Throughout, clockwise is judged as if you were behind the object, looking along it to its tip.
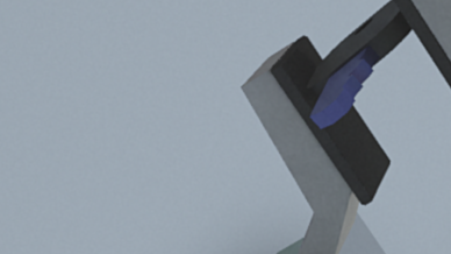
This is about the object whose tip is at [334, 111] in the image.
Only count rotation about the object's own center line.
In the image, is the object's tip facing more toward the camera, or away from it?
toward

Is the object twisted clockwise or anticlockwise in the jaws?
clockwise

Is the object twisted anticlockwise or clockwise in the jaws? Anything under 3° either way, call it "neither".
clockwise
